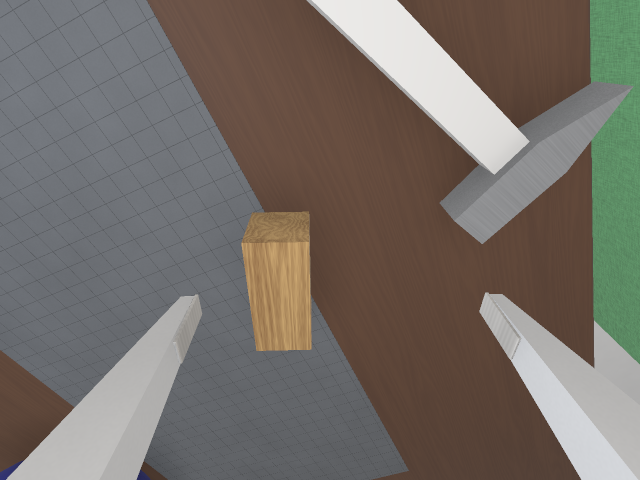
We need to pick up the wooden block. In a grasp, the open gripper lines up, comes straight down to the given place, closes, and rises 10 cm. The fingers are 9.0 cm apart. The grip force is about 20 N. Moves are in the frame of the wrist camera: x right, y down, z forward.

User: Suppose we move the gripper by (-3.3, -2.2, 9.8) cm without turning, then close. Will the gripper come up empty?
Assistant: No.
